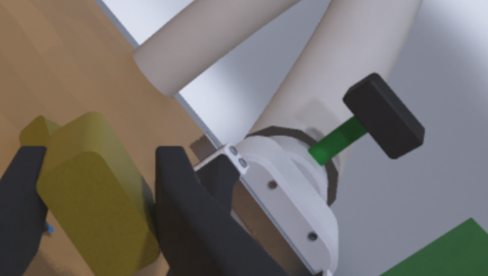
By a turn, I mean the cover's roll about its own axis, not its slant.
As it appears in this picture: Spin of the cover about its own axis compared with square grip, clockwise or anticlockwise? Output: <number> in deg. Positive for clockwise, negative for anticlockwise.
-31
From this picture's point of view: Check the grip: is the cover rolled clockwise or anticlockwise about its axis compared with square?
Anticlockwise
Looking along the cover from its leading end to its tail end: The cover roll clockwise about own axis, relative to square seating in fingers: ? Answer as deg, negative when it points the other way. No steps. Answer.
31
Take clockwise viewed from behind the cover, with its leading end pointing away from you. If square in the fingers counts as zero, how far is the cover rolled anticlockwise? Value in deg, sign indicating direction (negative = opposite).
31
